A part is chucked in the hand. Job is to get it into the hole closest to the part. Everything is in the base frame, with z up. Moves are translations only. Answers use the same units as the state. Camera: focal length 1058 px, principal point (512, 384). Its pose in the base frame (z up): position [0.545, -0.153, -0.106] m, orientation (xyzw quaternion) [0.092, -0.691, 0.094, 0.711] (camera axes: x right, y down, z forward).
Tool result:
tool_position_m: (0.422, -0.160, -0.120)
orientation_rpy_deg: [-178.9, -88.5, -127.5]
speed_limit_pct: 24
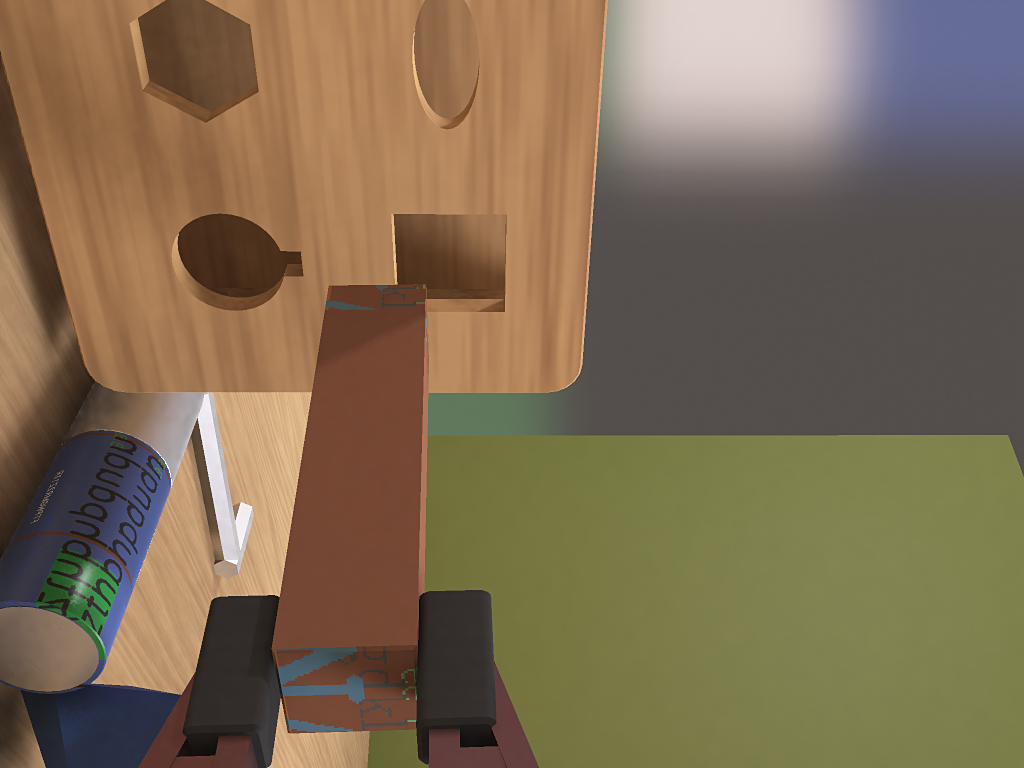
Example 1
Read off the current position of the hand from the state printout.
(0.422, -0.160, -0.120)
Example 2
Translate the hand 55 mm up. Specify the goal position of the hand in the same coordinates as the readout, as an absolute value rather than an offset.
(0.422, -0.160, -0.065)
